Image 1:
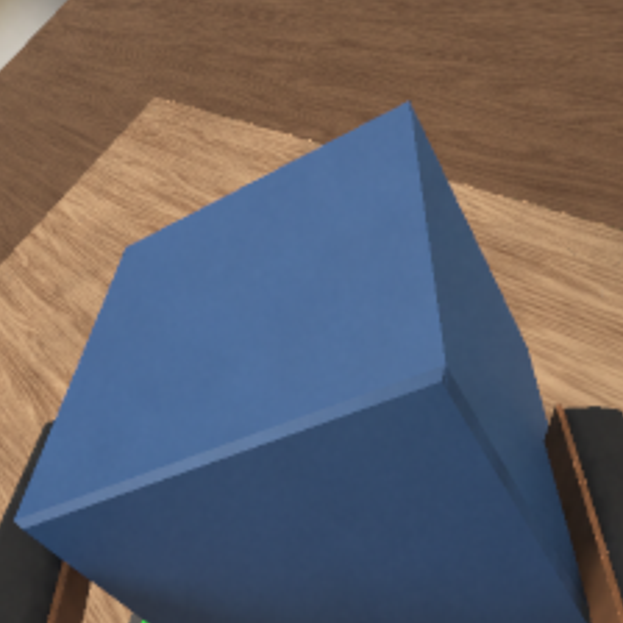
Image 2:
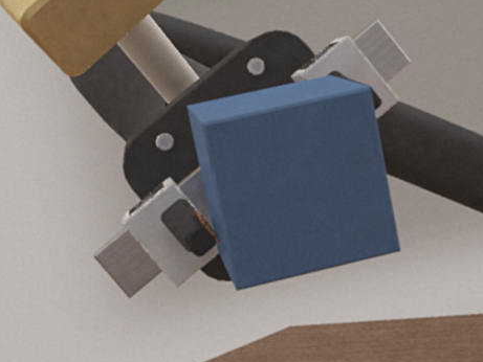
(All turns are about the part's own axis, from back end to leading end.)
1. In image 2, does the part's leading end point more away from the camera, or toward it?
toward

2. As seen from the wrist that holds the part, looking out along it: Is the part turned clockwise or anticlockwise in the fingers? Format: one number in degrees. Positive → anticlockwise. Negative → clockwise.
27

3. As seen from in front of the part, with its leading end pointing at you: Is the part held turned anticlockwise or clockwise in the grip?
clockwise
